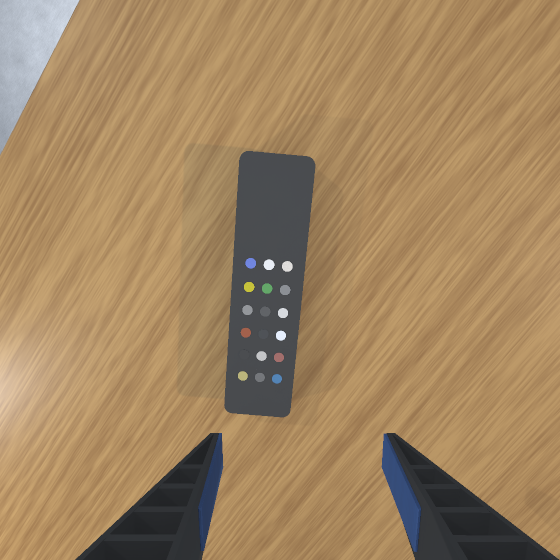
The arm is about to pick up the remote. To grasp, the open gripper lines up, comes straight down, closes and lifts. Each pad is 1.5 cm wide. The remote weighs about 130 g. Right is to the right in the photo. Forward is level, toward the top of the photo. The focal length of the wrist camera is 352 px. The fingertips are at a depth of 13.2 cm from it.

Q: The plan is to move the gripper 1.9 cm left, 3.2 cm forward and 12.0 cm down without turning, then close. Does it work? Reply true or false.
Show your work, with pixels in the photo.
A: Open fingertips: (222, 293) and (309, 292)
Their height above the table: 1.0 cm
Way in: clear.
The fingers overlap it by 0.9 cm from their tips.
Width at the pads: 4.8 cm
Once gripped, the pads press on it about 5° from head-on.
Weight: about 130 g
Center of mass: (267, 291), 0.1 cm horizontally from the middle of where it's gripped
The pads can hold that.
Answer: true
